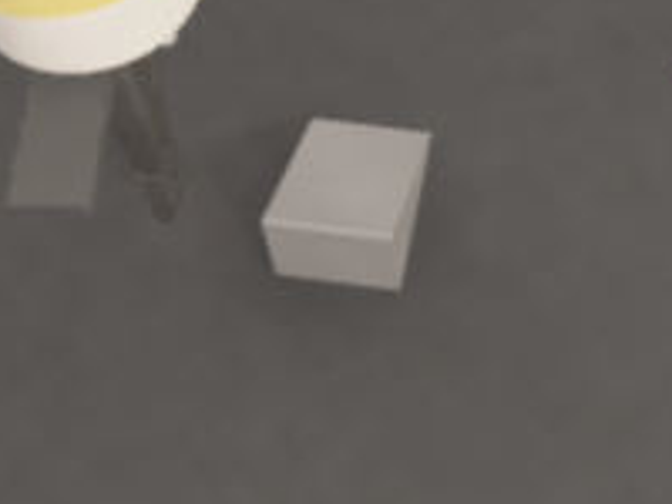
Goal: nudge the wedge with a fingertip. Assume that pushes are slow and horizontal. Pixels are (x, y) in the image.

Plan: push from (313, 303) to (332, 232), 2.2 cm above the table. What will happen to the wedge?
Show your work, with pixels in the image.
In the image, it goes mostly up.
The center of mass is at (347, 208). Projected to the push's height, it's at (344, 194).
The push's line passes through the center of mass.
Pushing up, through the center of mass, slides it with almost no turn.
Answer: It slides along with almost no turn.
